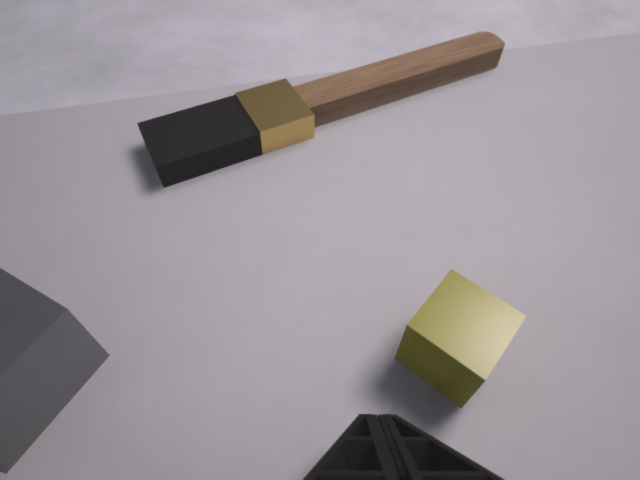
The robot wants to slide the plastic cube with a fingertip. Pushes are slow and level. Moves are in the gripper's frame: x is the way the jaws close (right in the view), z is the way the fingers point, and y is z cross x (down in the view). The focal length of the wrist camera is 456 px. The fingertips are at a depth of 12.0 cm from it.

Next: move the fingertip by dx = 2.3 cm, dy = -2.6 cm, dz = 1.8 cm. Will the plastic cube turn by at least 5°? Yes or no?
Yes

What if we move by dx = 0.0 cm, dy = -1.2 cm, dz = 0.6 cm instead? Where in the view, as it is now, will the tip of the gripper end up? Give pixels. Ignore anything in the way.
(374, 383)

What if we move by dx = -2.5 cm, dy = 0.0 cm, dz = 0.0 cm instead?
(281, 435)

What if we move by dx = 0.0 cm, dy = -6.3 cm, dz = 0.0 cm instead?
(378, 199)

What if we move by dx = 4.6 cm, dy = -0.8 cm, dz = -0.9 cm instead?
(571, 418)

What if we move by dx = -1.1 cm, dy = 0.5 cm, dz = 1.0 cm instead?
(334, 439)
